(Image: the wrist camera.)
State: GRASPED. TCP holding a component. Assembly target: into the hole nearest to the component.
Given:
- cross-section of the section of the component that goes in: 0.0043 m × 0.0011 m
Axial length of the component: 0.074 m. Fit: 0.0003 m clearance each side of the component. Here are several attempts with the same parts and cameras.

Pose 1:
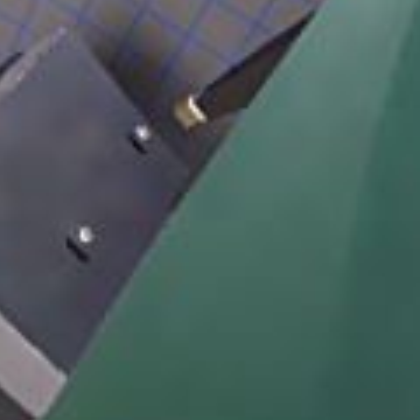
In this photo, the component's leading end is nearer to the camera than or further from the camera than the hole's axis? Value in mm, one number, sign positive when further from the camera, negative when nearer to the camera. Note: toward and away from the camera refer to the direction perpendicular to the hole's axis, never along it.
0
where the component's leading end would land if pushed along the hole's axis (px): (136, 144)

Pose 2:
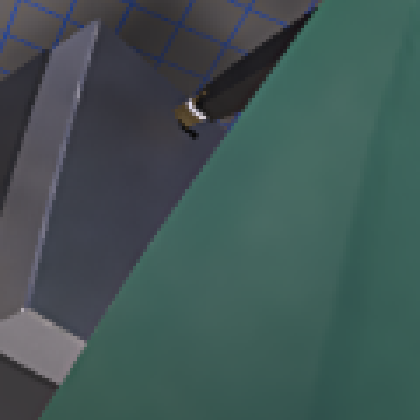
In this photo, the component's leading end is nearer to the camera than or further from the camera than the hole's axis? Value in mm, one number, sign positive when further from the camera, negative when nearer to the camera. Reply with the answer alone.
-1
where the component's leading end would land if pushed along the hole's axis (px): (178, 121)

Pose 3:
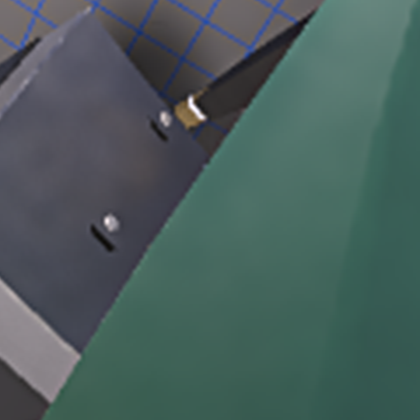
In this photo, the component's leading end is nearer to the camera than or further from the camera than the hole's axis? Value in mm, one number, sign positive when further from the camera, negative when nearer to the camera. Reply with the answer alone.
0
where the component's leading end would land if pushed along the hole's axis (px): (159, 131)

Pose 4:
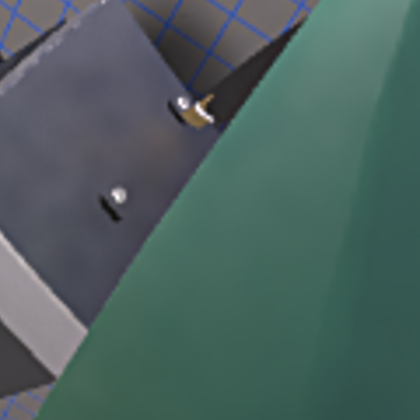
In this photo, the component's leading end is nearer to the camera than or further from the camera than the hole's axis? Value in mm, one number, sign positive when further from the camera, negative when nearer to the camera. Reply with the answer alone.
-1
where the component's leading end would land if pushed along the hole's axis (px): (179, 128)

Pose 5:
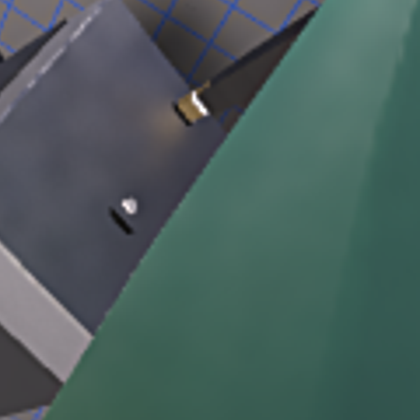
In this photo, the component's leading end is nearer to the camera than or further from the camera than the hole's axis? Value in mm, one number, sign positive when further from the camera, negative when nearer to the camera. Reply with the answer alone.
0
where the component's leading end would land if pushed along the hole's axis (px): (181, 114)

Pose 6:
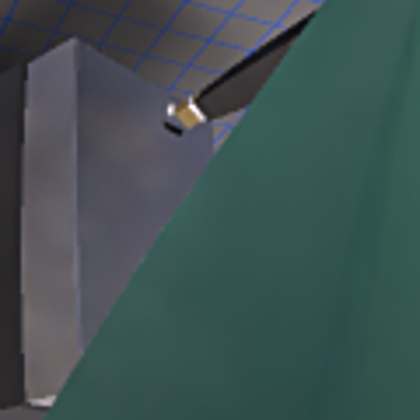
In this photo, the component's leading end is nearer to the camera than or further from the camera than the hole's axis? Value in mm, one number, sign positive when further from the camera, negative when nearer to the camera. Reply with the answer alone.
-2
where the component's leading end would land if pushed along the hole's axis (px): (162, 128)

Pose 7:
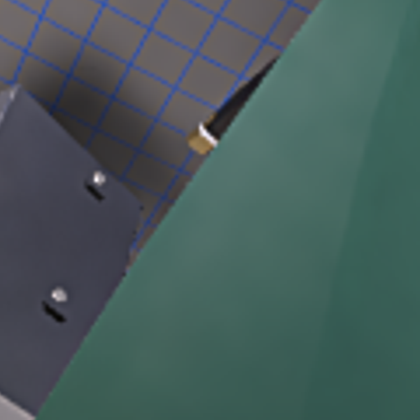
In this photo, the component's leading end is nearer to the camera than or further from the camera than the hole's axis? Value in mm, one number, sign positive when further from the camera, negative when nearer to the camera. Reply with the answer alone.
-3
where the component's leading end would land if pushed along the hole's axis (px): (87, 204)

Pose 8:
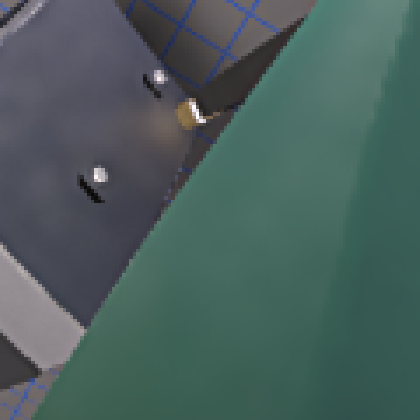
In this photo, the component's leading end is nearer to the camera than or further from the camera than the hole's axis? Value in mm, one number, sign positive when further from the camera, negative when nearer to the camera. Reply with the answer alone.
+2
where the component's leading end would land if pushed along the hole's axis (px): (178, 119)
